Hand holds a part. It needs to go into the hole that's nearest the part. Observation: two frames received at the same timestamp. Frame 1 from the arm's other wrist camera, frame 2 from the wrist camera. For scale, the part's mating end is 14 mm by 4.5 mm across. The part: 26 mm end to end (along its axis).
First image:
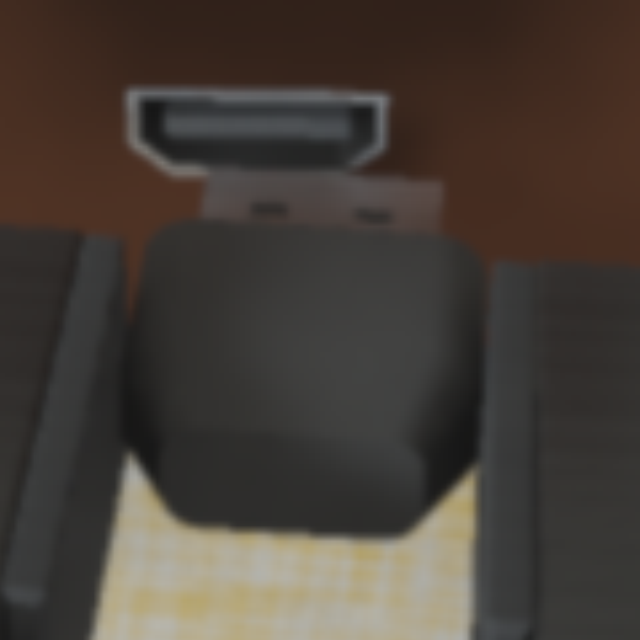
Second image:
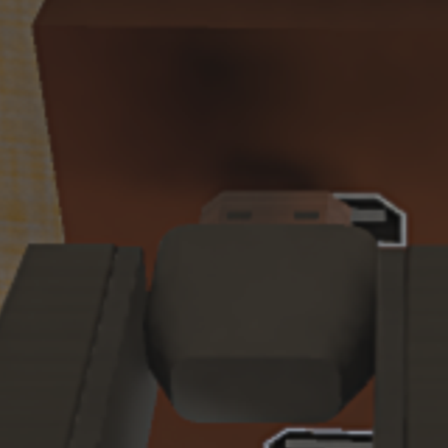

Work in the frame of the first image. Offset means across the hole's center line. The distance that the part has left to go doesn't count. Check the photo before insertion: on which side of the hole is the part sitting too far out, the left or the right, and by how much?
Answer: The right, 4 mm

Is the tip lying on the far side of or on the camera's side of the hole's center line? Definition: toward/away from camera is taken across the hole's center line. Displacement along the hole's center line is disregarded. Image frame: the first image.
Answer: Far side

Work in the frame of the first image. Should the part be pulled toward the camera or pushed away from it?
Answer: pulled

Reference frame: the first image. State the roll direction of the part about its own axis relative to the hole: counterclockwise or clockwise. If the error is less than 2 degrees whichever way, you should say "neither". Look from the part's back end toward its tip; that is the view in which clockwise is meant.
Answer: neither

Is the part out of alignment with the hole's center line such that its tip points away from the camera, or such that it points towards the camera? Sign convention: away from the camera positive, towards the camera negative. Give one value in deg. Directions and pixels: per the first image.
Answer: 0

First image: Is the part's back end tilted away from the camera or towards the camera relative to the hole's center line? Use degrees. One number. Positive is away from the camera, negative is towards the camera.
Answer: 0

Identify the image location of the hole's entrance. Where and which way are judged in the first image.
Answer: (257, 134)

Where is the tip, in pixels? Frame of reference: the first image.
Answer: (324, 203)

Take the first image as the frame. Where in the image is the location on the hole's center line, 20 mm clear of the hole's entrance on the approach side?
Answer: (247, 332)

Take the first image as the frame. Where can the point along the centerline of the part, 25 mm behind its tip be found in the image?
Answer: (293, 470)

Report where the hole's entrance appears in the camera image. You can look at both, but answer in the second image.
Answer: (325, 219)

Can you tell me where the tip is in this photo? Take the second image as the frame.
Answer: (276, 210)

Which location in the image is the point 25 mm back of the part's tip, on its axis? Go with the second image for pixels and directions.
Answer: (256, 380)

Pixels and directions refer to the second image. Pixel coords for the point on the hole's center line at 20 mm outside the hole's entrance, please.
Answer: (302, 350)

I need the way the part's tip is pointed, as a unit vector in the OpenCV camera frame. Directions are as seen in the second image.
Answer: [0.05, -0.57, 0.82]

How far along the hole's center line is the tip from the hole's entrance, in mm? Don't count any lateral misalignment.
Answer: 3 mm

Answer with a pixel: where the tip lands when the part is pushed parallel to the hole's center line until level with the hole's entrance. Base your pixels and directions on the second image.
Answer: (280, 192)

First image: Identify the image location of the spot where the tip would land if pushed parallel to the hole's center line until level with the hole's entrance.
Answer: (325, 176)
